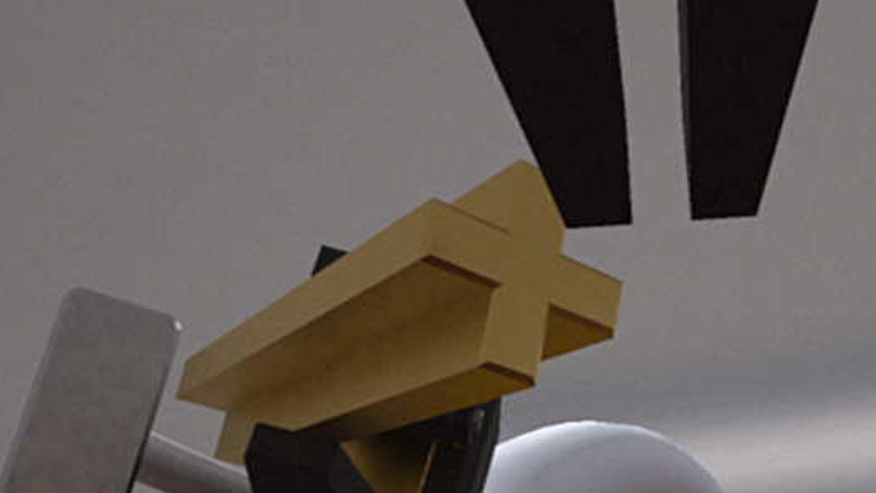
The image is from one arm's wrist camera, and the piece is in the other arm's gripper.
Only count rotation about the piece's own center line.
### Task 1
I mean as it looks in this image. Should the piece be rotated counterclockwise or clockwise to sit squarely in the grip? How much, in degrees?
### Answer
clockwise, 5 deg
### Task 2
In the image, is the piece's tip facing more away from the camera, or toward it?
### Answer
toward
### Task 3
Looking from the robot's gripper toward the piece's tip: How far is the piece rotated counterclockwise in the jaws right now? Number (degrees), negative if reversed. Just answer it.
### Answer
-5
